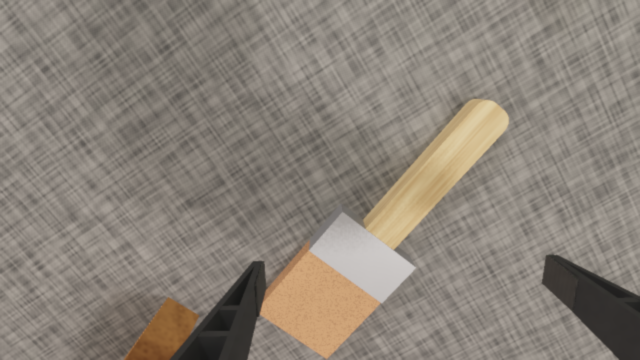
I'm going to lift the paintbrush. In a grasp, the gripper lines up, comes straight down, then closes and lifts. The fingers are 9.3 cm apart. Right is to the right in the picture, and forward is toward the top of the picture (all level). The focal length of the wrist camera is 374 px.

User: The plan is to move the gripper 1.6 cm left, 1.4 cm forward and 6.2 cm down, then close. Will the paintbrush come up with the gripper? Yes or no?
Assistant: No

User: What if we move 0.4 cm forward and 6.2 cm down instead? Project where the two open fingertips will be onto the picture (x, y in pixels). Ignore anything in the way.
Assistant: (282, 203) and (471, 199)

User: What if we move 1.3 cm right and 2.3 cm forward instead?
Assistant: (302, 209) and (594, 202)

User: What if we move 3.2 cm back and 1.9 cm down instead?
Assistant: (275, 321) and (503, 317)

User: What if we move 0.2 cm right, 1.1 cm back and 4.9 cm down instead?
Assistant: (286, 241) and (484, 237)

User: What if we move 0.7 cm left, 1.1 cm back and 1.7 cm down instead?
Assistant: (253, 278) and (494, 273)

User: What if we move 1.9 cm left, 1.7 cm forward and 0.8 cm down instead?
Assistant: (211, 217) and (482, 211)

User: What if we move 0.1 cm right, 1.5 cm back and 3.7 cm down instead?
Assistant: (281, 263) and (492, 258)
